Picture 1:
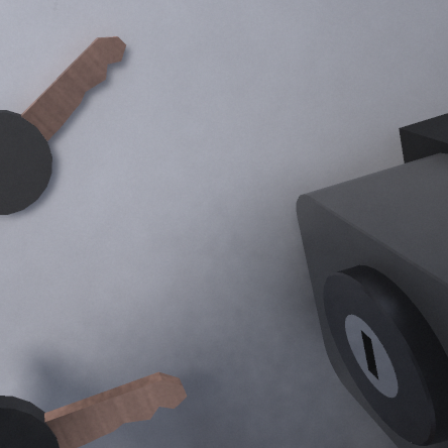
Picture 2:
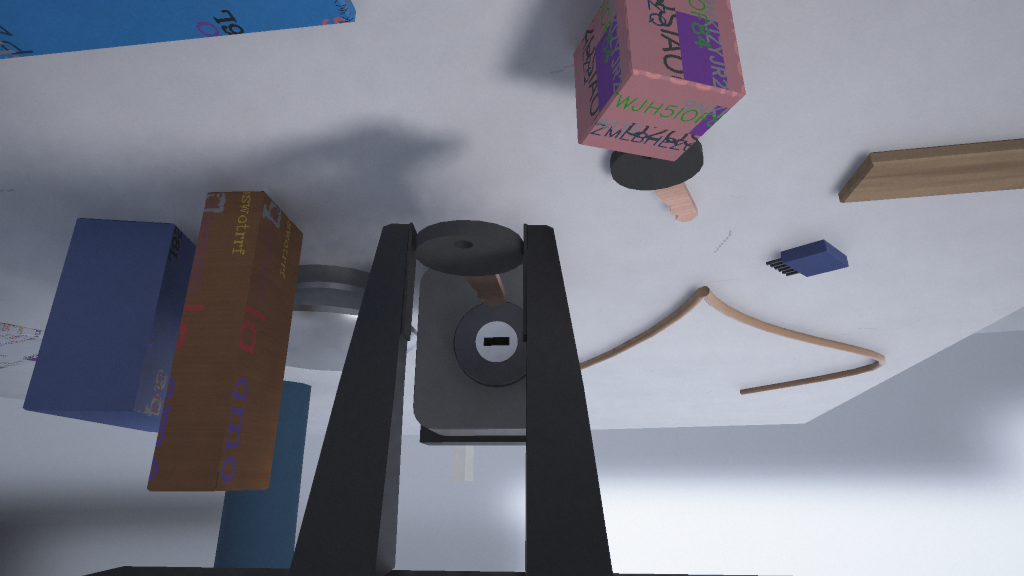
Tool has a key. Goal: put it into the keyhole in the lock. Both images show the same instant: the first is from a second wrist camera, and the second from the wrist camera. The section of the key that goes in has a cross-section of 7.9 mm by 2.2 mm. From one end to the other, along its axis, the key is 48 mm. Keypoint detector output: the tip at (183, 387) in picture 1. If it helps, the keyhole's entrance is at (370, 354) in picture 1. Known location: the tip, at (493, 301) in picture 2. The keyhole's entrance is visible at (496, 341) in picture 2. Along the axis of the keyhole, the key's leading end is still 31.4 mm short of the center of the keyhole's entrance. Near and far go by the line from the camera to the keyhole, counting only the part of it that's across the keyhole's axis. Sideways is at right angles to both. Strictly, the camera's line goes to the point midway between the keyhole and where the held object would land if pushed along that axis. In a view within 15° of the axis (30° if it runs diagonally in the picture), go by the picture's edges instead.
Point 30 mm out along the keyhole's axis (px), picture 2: (491, 315)
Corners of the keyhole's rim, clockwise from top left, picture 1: (360, 329), (371, 339), (379, 380), (368, 369)
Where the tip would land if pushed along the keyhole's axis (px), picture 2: (498, 330)
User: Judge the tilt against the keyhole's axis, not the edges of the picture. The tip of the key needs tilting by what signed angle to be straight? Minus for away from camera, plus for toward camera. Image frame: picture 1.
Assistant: -3.2°
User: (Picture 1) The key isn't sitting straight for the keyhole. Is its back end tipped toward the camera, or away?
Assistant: Away
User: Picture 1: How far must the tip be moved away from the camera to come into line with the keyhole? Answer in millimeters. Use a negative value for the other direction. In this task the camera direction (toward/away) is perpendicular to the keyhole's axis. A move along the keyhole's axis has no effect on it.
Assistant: -2
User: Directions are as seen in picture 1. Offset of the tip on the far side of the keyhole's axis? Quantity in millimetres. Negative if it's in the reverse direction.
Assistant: 2
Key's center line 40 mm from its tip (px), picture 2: (466, 244)
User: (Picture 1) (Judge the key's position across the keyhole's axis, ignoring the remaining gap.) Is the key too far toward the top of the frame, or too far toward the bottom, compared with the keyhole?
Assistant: Too far toward the top
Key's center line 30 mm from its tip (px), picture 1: (31, 441)
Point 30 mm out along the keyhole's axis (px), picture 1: (198, 401)
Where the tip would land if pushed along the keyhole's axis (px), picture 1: (356, 339)
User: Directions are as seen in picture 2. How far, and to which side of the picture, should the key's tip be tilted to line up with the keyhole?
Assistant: 5.0° to the left
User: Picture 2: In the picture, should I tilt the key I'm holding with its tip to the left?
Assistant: Yes
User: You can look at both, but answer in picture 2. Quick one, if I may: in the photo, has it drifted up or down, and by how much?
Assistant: Up, 4 mm
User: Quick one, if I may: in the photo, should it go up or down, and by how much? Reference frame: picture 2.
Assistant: Down, 4 mm
